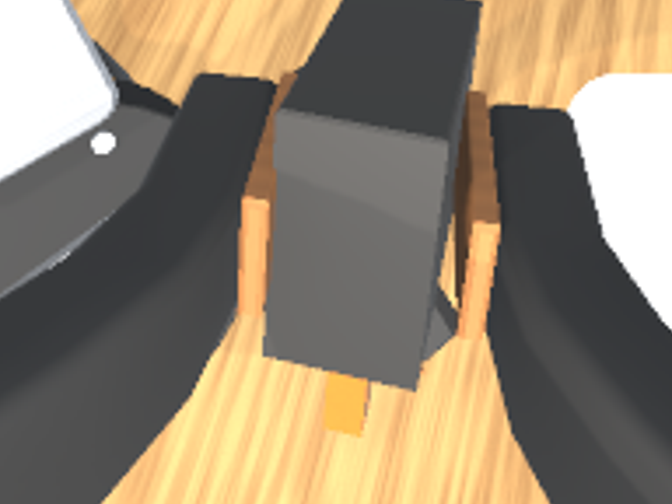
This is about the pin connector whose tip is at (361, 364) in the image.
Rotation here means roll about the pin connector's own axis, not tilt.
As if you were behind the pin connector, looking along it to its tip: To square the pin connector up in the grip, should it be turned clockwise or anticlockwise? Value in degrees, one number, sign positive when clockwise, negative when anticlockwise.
-8
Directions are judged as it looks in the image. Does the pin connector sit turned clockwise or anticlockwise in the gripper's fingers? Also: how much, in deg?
8° clockwise
